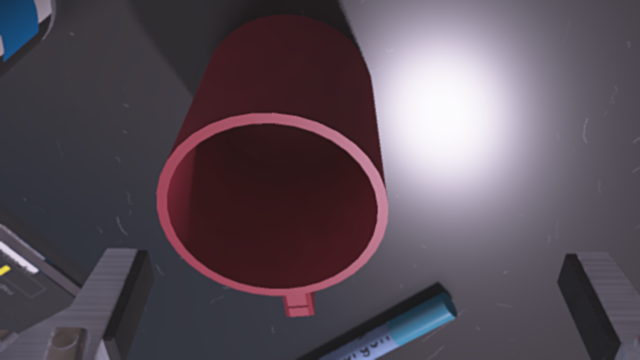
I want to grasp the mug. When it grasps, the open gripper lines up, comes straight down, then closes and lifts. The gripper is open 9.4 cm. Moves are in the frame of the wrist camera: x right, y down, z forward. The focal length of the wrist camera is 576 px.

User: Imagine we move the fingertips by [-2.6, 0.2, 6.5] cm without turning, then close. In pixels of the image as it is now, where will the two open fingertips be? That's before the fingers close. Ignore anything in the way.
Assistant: [132, 241] and [406, 243]

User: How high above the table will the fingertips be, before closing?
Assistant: 9.8 cm

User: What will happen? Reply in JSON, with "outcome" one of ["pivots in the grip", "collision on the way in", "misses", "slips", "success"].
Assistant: {"outcome": "misses"}

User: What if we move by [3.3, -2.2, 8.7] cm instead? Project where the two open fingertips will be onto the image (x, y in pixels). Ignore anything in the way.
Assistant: [304, 172] and [552, 173]

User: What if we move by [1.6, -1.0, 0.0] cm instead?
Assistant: [218, 219] and [628, 222]

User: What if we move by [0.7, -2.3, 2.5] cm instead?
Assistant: [203, 168] and [547, 169]

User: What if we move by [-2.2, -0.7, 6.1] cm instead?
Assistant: [138, 215] and [417, 217]
